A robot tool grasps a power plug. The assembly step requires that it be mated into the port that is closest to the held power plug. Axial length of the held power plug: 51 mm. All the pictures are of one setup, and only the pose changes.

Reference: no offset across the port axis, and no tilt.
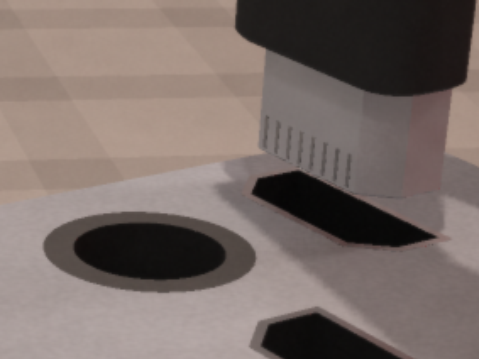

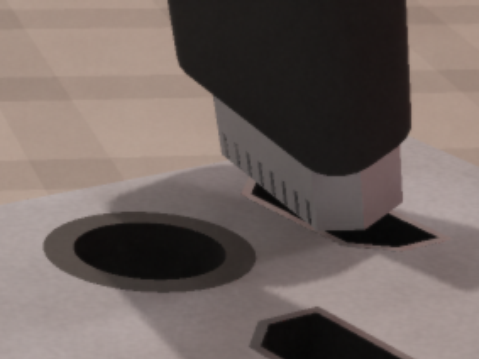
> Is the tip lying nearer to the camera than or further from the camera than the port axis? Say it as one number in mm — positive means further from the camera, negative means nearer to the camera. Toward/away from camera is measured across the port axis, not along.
1
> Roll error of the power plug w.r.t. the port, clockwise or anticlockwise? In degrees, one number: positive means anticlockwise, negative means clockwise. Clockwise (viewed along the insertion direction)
1
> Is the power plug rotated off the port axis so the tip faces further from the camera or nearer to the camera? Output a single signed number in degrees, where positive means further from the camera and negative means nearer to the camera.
27
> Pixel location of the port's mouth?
(332, 210)
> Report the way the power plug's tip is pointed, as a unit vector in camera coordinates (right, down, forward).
[0.11, 0.57, 0.82]
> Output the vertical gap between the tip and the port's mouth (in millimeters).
4 mm
